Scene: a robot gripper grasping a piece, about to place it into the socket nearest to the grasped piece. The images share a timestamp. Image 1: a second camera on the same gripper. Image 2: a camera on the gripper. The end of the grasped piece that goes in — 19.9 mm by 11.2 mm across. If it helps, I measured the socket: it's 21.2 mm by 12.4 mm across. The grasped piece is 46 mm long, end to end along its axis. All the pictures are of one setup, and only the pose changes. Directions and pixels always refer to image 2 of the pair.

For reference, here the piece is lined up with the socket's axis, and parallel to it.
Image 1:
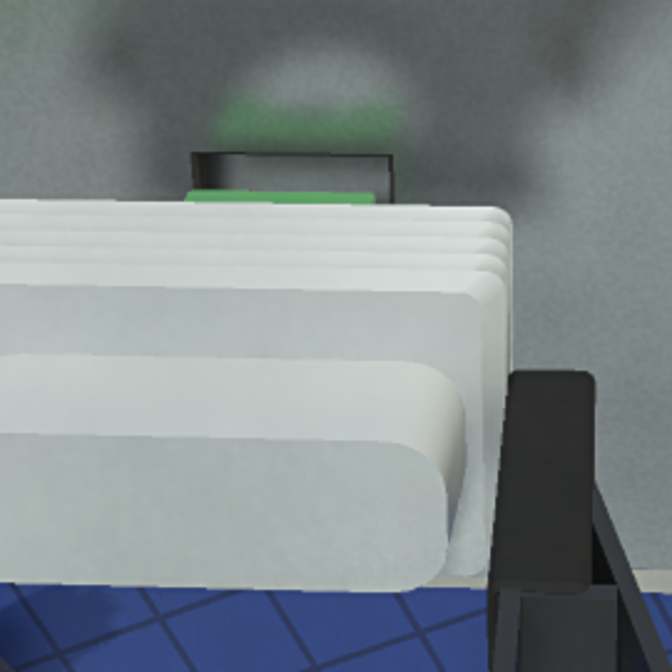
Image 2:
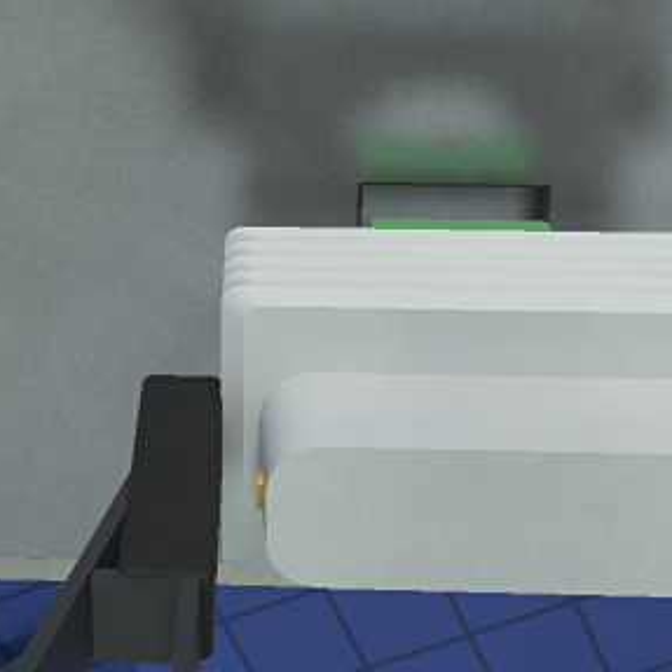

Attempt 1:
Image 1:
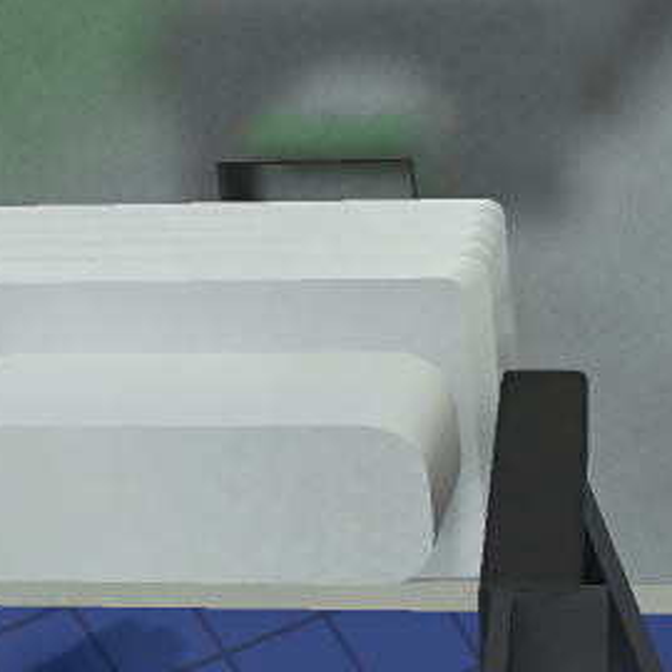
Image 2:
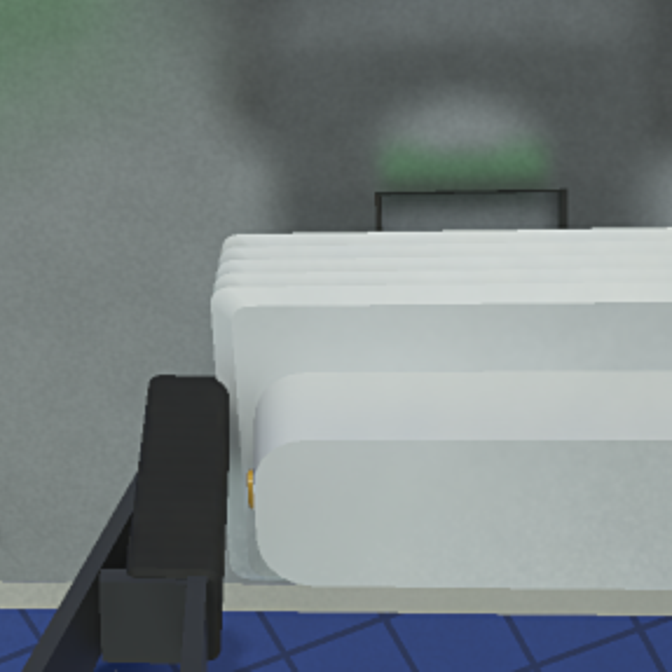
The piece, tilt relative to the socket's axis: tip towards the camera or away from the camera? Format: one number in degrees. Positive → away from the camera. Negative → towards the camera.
0

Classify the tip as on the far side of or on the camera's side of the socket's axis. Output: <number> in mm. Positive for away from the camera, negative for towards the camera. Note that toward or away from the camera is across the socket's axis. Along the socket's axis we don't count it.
+0.1

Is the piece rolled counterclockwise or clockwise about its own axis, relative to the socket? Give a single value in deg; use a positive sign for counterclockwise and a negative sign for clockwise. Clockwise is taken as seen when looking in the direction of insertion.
0

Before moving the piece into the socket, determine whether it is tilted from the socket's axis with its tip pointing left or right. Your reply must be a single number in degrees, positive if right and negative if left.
0

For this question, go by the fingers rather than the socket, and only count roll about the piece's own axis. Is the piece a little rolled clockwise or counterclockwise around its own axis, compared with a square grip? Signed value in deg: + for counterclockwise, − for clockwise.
+4

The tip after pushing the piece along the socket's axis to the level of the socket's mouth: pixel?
[468, 244]

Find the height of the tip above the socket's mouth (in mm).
7.4

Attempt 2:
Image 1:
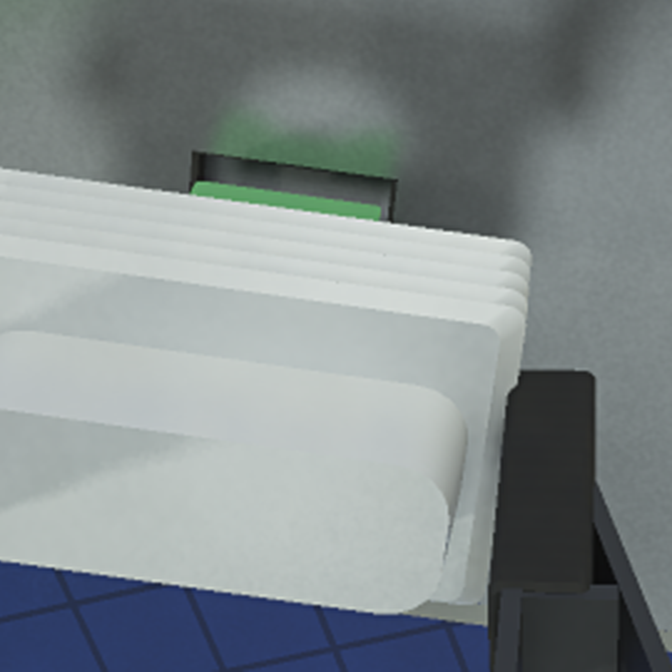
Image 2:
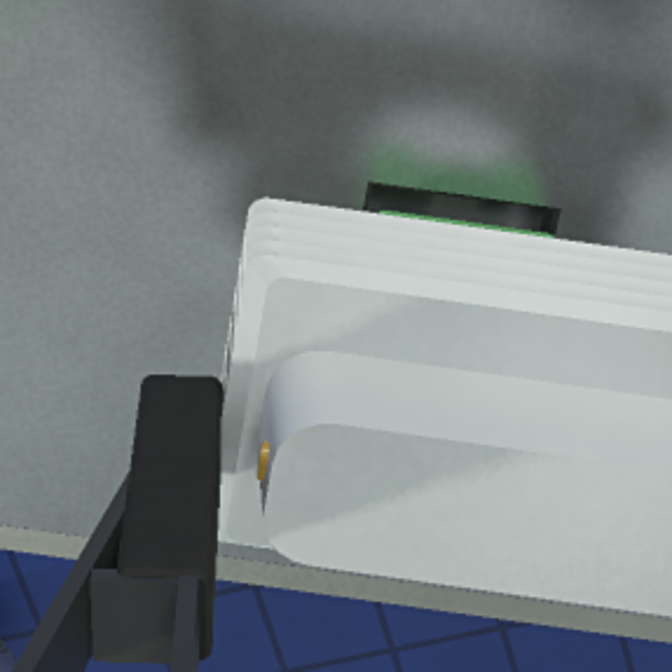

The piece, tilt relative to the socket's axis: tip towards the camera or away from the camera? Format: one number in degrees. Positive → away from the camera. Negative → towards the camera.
0

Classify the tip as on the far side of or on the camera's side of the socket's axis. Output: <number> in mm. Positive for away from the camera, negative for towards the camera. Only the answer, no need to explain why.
+0.3

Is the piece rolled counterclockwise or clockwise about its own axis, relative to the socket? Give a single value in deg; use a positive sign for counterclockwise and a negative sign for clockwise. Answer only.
0

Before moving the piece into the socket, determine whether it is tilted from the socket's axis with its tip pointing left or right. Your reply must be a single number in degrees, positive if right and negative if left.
0

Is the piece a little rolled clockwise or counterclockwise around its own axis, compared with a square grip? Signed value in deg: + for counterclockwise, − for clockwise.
-8

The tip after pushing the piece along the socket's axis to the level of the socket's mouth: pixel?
[454, 249]

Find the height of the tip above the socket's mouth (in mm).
3.0

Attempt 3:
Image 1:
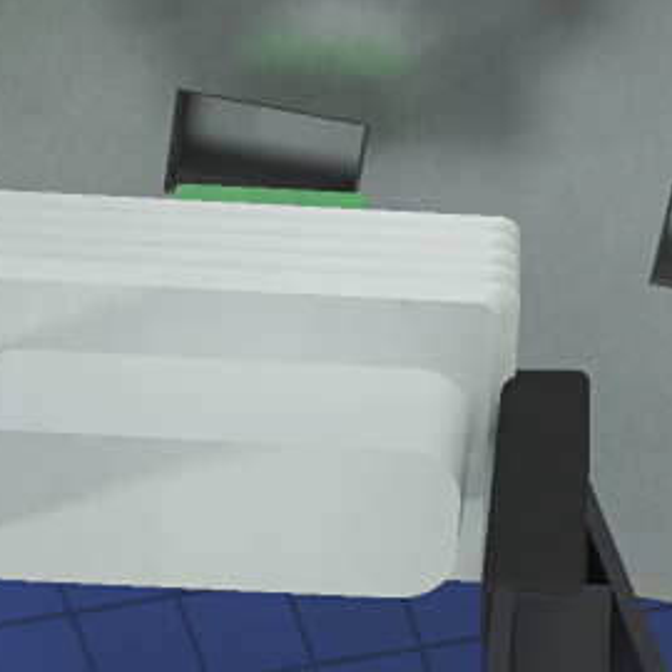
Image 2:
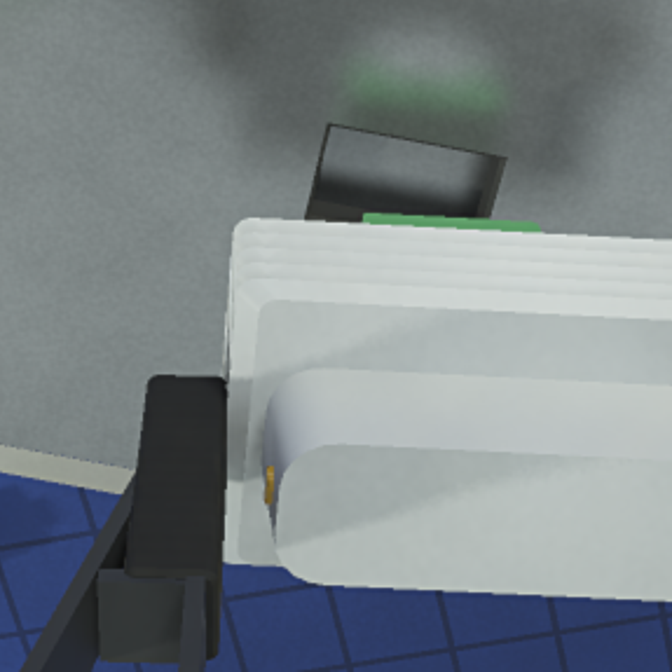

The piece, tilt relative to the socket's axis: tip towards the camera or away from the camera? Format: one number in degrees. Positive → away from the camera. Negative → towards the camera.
-1

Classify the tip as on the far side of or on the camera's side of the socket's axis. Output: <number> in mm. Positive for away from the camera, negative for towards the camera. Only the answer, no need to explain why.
+1.4

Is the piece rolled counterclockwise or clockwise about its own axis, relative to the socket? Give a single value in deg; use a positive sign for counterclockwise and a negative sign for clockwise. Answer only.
+7

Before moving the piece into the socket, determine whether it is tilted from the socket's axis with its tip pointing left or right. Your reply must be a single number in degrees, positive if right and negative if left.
-3

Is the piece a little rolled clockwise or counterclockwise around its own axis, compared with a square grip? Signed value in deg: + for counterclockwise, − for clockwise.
-4

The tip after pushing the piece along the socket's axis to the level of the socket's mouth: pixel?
[432, 195]

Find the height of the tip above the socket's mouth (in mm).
15.5
